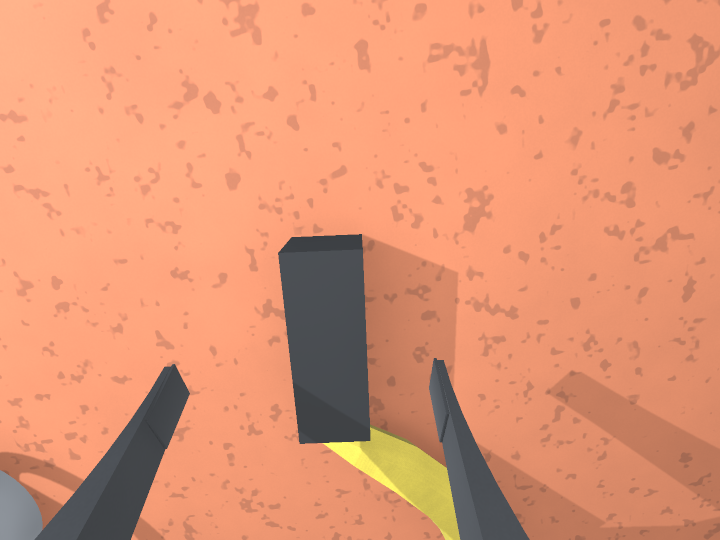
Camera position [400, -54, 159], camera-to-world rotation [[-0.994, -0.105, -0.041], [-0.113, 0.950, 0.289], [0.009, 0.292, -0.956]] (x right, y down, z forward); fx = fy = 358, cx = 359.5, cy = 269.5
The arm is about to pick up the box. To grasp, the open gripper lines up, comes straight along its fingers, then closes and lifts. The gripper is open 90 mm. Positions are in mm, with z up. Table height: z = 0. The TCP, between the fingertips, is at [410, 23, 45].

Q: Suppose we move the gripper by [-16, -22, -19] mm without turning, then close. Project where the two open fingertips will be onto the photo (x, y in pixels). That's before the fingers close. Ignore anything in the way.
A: [243, 307] and [469, 302]

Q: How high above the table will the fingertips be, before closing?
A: 26 mm

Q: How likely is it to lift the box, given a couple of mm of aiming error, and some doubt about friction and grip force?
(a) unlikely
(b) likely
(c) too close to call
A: b

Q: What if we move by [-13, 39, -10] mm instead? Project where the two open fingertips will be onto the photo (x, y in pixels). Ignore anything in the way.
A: [227, 447] and [440, 442]

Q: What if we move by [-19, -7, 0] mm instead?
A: [235, 367] and [486, 361]
